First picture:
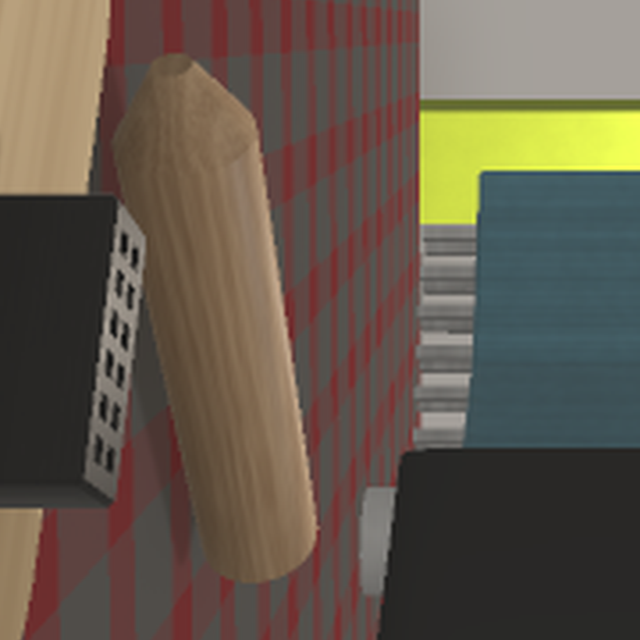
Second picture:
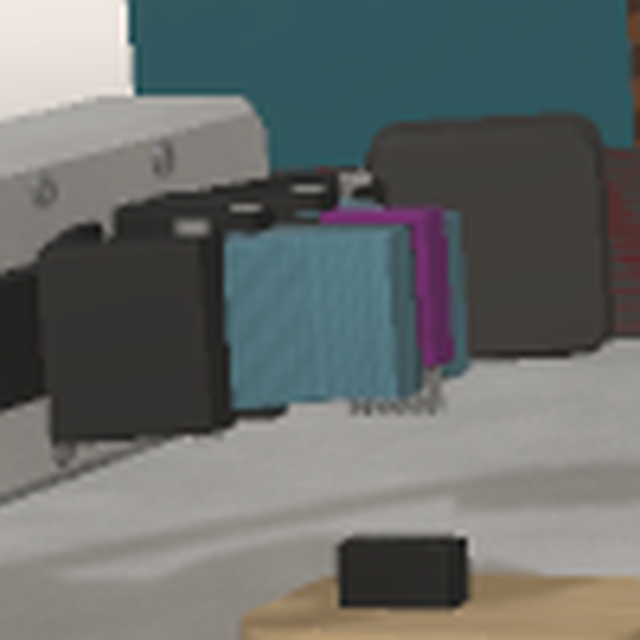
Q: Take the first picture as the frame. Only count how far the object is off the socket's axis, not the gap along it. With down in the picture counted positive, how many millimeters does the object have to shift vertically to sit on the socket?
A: 0.7 mm
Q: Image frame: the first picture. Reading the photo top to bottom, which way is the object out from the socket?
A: Toward the top
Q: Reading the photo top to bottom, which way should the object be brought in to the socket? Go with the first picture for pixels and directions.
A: Toward the bottom
